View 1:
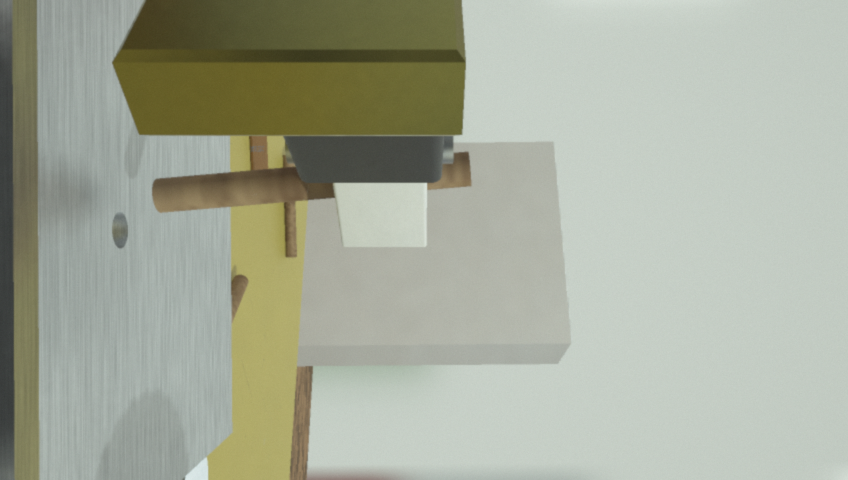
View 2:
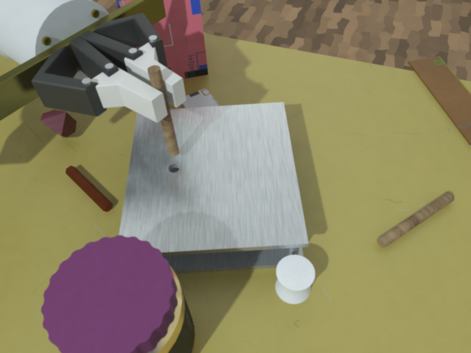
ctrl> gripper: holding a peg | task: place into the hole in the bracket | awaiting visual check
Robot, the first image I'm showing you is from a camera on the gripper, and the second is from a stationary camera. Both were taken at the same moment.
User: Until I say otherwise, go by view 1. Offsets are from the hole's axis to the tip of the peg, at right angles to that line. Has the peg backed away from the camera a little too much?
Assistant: Yes
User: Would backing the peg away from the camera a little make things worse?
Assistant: Yes
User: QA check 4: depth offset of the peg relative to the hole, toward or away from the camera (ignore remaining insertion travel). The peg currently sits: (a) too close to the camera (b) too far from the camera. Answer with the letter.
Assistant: b
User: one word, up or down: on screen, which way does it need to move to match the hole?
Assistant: down
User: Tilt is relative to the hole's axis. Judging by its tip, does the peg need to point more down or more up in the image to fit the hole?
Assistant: up
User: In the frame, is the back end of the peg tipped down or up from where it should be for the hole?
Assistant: up
